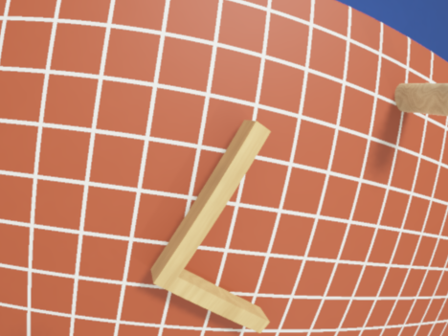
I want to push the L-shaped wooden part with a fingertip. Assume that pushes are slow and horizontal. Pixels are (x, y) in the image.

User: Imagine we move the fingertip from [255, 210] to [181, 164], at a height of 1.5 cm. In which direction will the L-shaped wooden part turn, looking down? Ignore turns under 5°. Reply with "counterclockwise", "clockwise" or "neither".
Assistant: counterclockwise
